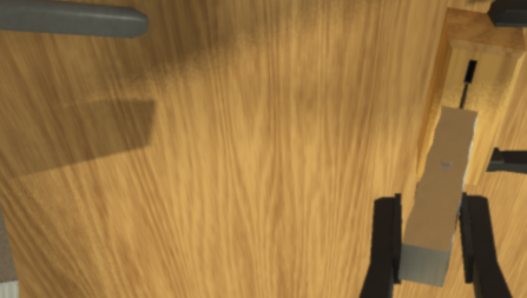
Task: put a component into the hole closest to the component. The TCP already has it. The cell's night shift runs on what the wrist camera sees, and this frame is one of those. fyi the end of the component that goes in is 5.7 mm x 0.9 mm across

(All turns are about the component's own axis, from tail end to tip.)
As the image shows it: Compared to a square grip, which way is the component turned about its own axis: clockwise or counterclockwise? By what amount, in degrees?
Clockwise, 7°
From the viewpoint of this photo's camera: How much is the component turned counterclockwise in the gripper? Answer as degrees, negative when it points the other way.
-7
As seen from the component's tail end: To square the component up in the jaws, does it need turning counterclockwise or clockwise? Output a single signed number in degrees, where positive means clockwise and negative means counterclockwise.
-7
